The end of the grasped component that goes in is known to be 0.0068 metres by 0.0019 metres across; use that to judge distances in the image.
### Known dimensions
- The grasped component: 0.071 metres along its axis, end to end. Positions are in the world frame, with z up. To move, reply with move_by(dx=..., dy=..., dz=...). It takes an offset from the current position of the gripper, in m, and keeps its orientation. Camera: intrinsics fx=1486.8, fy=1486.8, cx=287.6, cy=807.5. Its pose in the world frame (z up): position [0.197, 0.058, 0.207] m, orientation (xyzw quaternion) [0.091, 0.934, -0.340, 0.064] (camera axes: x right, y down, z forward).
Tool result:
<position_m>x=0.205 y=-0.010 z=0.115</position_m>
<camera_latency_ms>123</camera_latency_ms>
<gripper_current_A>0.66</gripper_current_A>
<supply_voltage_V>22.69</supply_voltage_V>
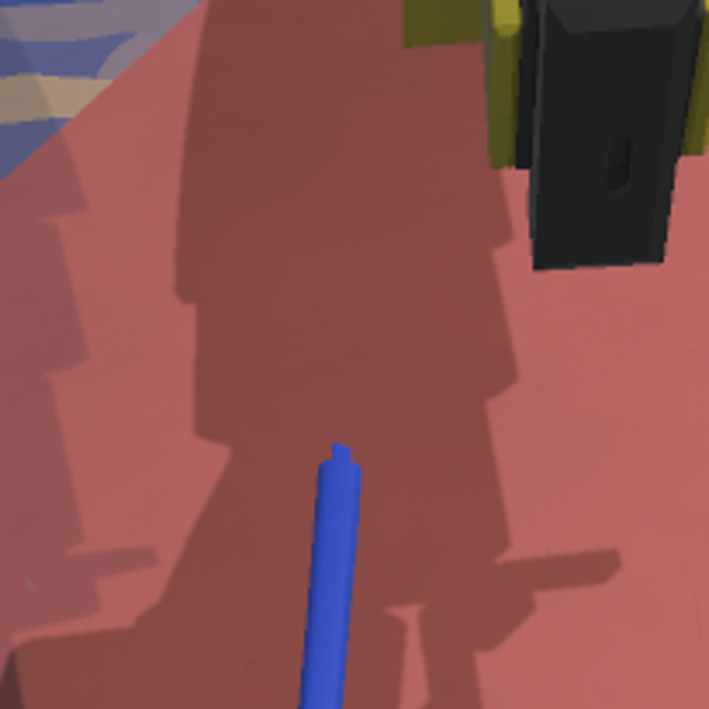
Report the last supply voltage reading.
22.69 V
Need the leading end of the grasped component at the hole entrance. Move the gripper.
move_by(dx=-0.042, dy=-0.053, dz=-0.005)
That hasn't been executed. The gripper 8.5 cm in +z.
move_by(dx=0.000, dy=0.000, dz=0.085)
